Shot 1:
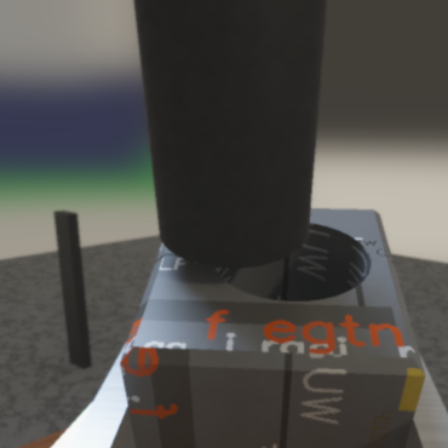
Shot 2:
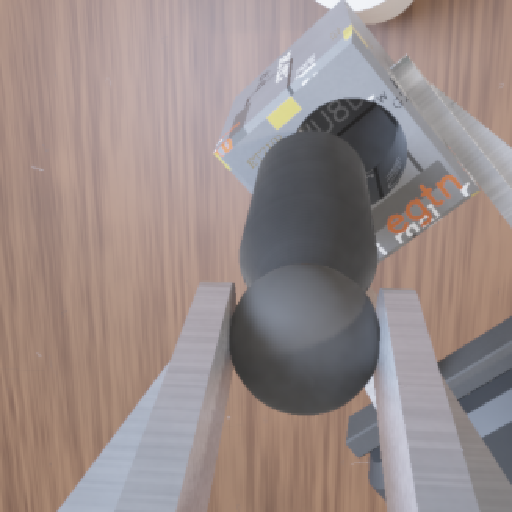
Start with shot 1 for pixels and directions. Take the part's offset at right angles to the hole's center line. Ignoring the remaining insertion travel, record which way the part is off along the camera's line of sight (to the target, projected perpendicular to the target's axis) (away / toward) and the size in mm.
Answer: Away, 1 mm
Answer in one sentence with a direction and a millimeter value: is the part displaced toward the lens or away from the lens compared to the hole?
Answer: It is displaced 1 mm away from the lens.
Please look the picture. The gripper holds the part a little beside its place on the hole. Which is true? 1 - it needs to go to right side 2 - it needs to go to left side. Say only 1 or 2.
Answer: 1
